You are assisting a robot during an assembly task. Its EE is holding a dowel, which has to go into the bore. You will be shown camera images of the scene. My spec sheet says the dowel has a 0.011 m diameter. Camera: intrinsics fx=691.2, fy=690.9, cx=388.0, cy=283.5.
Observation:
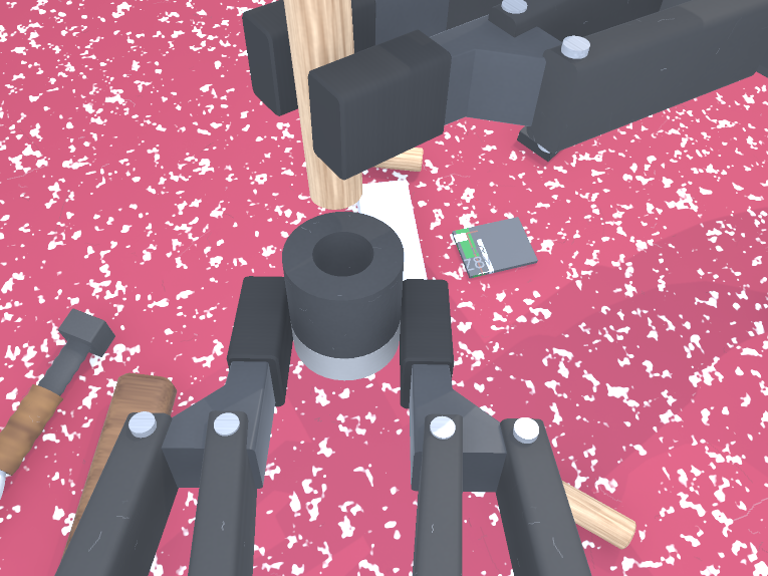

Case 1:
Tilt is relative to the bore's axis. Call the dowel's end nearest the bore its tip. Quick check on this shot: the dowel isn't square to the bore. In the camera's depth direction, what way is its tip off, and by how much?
Toward the camera, 2°
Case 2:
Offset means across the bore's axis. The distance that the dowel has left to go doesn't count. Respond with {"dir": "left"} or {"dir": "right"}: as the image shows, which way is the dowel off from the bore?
{"dir": "left"}
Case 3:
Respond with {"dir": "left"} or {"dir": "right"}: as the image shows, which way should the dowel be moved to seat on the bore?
{"dir": "right"}
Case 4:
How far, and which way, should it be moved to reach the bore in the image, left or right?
1 mm right
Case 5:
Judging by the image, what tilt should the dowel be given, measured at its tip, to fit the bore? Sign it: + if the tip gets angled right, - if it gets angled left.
-2°
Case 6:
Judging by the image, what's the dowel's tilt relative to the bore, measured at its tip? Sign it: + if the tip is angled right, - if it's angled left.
2°
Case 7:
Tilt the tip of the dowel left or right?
Left
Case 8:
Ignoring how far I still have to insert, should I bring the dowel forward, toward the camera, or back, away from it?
I should bring it forward.
